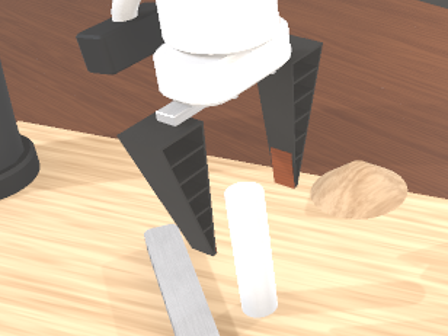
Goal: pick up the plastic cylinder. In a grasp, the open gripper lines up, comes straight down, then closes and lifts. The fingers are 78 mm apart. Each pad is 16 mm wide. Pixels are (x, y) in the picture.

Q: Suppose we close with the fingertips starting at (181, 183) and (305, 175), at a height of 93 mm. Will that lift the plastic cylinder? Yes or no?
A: No
